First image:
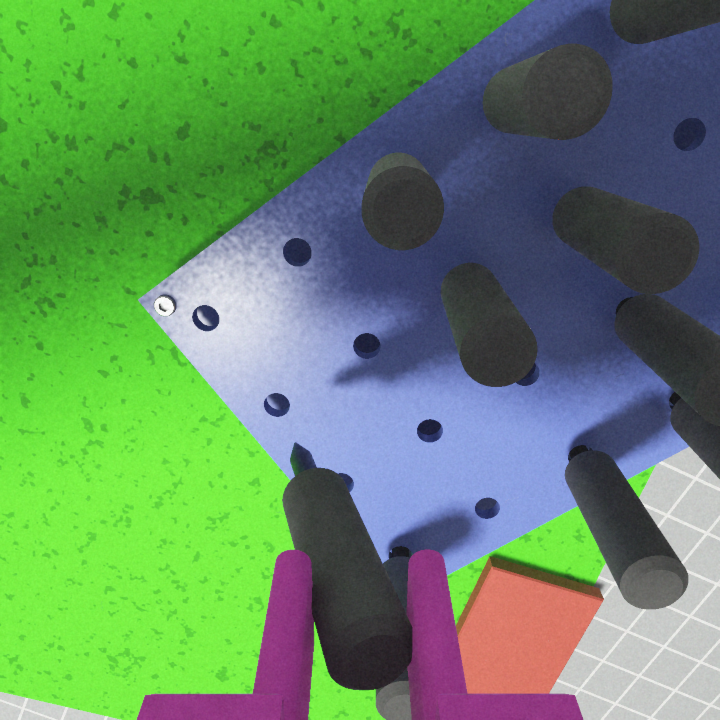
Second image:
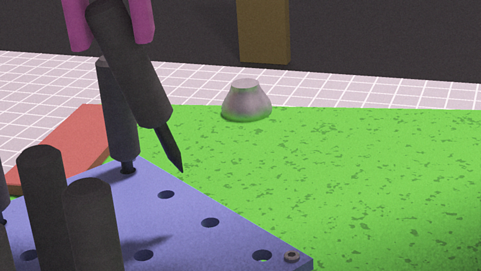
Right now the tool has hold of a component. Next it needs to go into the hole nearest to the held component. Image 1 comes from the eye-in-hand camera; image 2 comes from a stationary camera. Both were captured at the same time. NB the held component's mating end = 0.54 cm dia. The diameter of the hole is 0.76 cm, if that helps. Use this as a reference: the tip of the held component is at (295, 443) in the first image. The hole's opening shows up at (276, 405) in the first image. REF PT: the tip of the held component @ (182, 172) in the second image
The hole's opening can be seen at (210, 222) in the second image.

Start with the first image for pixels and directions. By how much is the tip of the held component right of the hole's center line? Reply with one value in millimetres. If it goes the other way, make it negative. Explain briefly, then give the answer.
Tip at (295, 443), hole at (276, 405)
Gap along the axis ≈ 24.1 mm
Pushed straight in, it lands at (306, 403)
Its miss has a component of 27.9 px right
Scale that way ≈ 3.5 px/mm
Offset = 27.9 / 3.5 = 8.0 mm
Answer: 8.0
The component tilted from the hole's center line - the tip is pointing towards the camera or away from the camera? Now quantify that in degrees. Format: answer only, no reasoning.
7° away
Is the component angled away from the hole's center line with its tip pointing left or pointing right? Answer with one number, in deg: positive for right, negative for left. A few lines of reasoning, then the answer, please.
Tip at (295, 443)
50 mm back along its center line: (341, 568)
If it were straight, that would be at (257, 579)
The difference has a component of 76.2 px right
At about 5.6 px/mm, that's 76.2 / 5.6 = 13.6 mm
Its tail end leans asin(13.6 / 50) = 16° that way, so its tip points left
Answer: -16
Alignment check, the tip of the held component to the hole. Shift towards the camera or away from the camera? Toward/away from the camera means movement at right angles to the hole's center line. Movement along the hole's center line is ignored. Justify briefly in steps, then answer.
The first image: tip at (295, 443), hole at (276, 405)
The second image: tip at (182, 172), hole at (210, 222)
Let g be the gap along the axis, d the offset away from the first image's camera, and s the offset to the right in the first image
s ≈ 8.0 mm
In the first image it looks 7.4 mm out along the axis: 0.45 g + 0.89 d - 0.04 s = 7.4
In the second image it looks 20.1 mm out along the axis: 0.84 g + 0.5 d + 0.18 s = 20.1
Solving: g = 24.4 mm, d = -3.7 mm
Answer: Away
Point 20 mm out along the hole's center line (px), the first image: (264, 437)
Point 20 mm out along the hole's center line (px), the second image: (205, 178)
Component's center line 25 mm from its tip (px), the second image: (156, 118)
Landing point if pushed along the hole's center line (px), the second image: (188, 225)
